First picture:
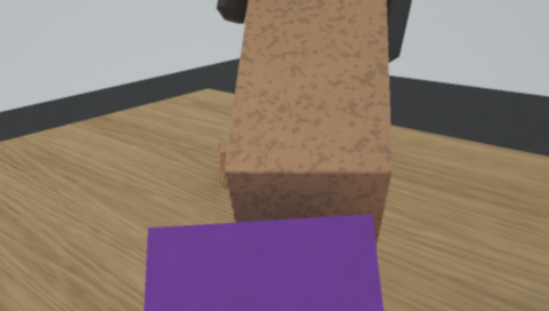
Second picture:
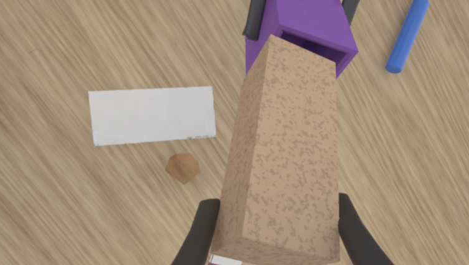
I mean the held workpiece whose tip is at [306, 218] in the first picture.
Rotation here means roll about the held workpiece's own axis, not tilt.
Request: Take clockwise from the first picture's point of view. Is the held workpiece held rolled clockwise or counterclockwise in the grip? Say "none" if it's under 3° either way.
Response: counterclockwise

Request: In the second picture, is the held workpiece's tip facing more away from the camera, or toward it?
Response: away
